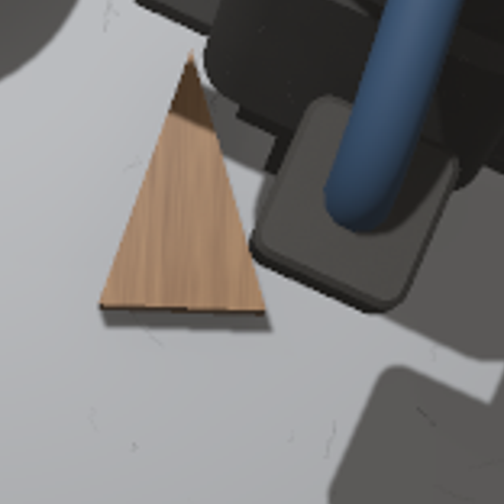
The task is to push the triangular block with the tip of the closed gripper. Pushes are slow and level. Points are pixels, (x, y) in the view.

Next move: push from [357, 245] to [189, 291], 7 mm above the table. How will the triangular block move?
It slides, and turns clockwise by about 45° (seen from above).
